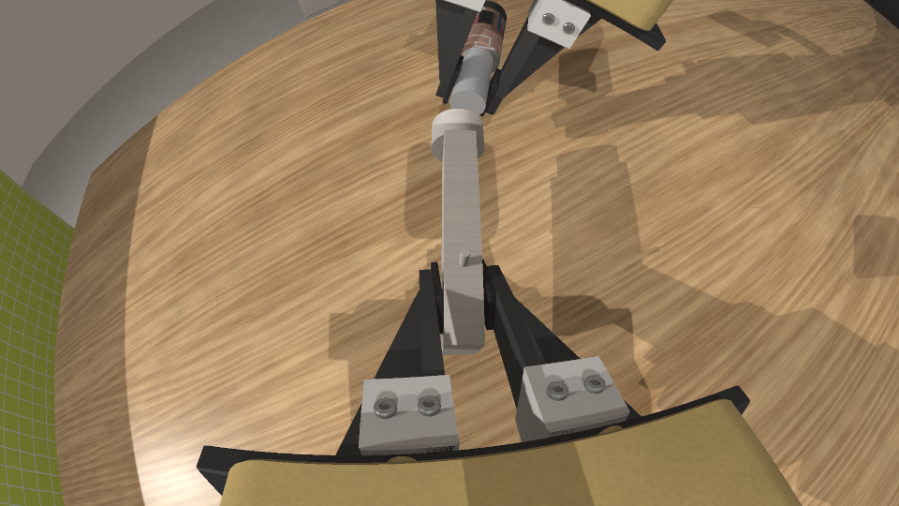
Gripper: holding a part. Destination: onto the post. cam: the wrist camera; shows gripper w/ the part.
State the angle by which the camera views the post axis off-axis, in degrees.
43
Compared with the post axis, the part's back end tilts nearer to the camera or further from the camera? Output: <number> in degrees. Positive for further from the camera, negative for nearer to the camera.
0
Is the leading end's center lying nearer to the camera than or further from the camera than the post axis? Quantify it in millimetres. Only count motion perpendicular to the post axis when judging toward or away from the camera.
1 mm nearer
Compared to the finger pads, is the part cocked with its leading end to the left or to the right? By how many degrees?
5° right
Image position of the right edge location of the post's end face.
(485, 108)
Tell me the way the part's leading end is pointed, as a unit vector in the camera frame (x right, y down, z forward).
[0.00, -0.92, 0.39]
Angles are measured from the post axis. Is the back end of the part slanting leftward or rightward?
It slants rightward.
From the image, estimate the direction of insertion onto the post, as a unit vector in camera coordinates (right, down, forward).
[0.18, -0.90, 0.40]
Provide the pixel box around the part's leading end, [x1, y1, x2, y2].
[432, 108, 482, 141]
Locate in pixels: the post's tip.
(467, 104)
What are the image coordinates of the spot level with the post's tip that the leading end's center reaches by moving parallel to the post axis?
(462, 102)
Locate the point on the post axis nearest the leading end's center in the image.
(462, 127)
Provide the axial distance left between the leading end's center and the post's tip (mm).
14
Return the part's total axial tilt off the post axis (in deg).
10
